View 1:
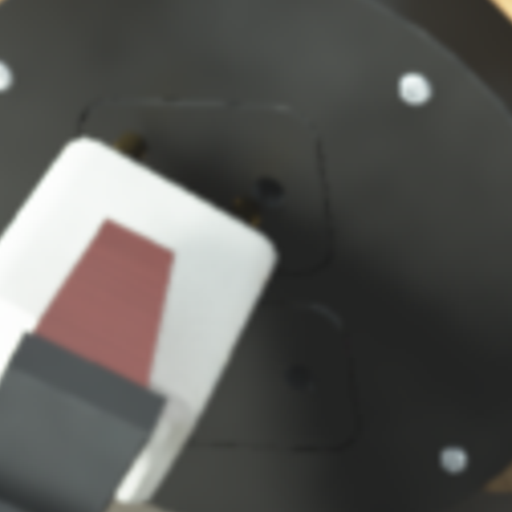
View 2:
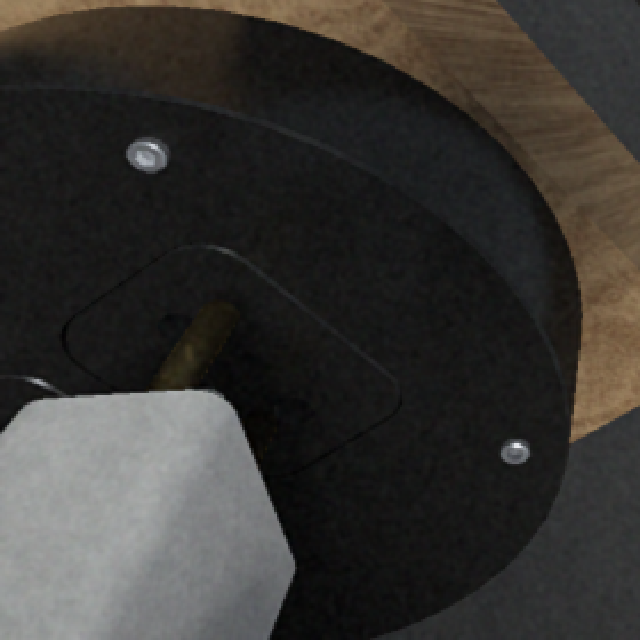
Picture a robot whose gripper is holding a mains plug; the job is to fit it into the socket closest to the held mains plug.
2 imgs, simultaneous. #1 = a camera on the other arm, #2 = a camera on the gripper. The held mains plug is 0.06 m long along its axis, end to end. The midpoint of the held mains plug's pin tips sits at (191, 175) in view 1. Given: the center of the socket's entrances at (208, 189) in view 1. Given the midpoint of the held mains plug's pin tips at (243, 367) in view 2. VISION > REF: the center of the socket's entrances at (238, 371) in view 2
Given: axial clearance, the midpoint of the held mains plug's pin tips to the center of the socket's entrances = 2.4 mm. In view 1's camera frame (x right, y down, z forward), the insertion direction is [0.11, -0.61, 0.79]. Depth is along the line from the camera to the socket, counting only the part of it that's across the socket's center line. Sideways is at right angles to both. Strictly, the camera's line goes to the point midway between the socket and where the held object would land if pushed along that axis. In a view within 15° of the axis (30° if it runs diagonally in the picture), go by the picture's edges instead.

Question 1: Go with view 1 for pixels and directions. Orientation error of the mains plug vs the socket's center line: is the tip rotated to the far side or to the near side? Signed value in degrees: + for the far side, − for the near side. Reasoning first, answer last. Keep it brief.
If it were straight, the mains plug would be seen about 35° from end-on
It's seen about 35° from end-on
Its tail end leans 35 - 35 = 0°
Answer: 0
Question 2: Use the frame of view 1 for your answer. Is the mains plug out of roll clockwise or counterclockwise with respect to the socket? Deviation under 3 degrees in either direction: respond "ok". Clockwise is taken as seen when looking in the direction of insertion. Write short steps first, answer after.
Across its tip, its midline runs from (121, 135) to (260, 214)
Matched to the socket, that would run from (117, 172) to (266, 178)
So it's rolled about 33° clockwise
Answer: Clockwise
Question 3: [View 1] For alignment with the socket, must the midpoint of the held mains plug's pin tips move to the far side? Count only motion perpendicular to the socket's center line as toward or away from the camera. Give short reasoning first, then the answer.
View 1: tip at (191, 175), socket at (208, 189)
View 2: tip at (243, 367), socket at (238, 371)
Let g be the gap along the axis, d the offset away from view 1's camera, and s the offset to the right in view 1
s ≈ -3.1 mm
In view 1 it looks -0.6 mm out along the axis: 0.58 g + 0.81 d + 0.01 s = -0.6
In view 2 it looks 0.2 mm across the axis (right is positive): -0.83 d + 0.56 s = 0.2
Solving: g = 2.3 mm, d = -2.3 mm
Answer: Yes
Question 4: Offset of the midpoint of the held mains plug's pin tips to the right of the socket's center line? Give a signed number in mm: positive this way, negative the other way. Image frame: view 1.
-3.1
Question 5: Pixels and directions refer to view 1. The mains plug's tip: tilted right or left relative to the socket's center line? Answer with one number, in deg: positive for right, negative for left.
0
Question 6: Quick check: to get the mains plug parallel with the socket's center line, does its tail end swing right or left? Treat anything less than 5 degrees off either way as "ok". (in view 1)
ok
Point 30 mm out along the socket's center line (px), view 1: (146, 296)
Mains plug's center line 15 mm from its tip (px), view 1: (161, 227)
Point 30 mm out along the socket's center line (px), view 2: (109, 595)
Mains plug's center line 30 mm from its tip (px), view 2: (110, 599)
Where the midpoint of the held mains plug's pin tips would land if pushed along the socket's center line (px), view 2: (251, 353)
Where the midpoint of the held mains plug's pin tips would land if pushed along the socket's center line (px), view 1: (196, 167)
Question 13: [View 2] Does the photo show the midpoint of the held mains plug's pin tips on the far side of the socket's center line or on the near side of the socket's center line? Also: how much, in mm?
Near side, 3.9 mm
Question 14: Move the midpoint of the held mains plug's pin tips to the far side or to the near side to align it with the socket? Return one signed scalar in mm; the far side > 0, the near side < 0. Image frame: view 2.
3.9
